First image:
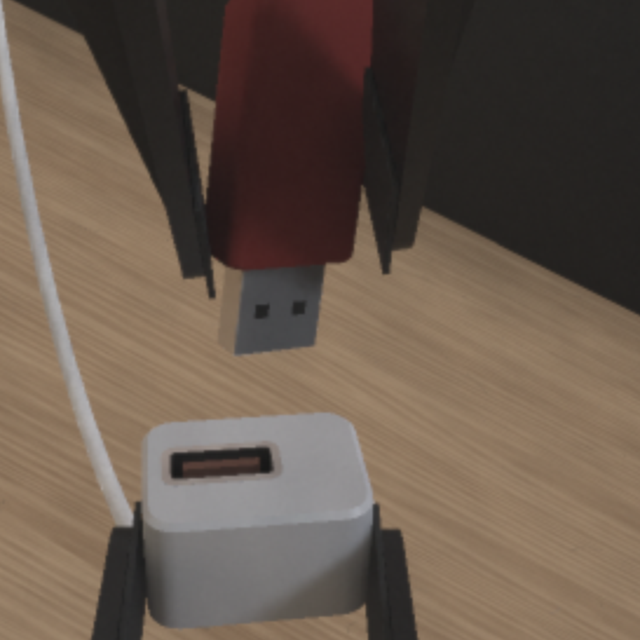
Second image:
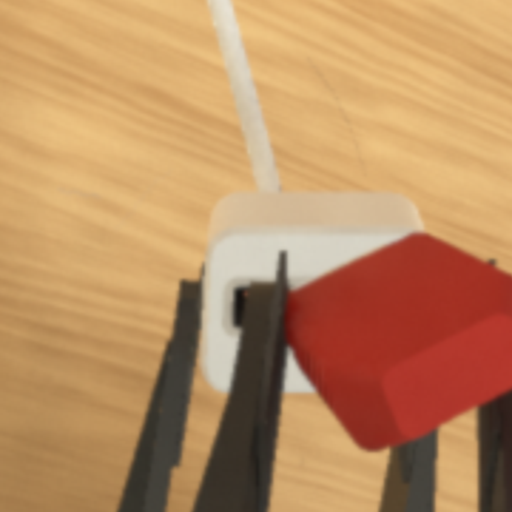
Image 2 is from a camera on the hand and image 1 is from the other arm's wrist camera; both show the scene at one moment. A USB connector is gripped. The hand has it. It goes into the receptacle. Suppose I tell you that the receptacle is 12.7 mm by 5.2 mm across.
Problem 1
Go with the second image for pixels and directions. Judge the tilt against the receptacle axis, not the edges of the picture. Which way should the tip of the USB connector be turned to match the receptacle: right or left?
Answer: Right

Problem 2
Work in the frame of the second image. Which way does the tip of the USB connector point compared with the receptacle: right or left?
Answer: Left

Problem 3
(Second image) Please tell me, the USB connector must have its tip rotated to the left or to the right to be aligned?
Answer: To the right.

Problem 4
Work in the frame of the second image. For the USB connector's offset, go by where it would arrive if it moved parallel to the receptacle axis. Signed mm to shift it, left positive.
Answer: 7.2 mm

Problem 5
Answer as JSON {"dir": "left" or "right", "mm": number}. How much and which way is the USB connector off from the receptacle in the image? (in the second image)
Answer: {"dir": "right", "mm": 7.2}

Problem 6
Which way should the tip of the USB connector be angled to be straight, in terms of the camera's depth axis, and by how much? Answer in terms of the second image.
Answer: Toward the camera, 9°

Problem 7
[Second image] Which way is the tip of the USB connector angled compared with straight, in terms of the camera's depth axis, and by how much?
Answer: Away from the camera, 9°

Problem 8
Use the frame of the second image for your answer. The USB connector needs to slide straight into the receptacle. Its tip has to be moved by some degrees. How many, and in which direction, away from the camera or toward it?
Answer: 9 degrees, toward the camera.

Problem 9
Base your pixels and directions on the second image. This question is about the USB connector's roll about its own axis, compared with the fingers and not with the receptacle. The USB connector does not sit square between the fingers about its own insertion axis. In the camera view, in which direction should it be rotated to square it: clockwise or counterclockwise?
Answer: Clockwise

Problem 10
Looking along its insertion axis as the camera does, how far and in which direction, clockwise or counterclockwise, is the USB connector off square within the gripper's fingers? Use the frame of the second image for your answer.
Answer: It's 25° counterclockwise off square in the fingers.

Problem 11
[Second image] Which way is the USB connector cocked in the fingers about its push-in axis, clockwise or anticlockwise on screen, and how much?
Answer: anticlockwise, 25°

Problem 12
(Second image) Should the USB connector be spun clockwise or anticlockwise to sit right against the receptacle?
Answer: clockwise

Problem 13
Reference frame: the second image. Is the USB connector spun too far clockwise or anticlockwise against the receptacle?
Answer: anticlockwise

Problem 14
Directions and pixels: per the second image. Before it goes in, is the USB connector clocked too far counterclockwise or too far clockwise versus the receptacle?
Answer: counterclockwise

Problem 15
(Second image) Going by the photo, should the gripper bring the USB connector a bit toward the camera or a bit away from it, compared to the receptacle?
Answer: A bit away from the camera, 6.1 mm.

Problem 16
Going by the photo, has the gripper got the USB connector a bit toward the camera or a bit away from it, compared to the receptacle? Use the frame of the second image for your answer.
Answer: A bit toward the camera, 6.1 mm.
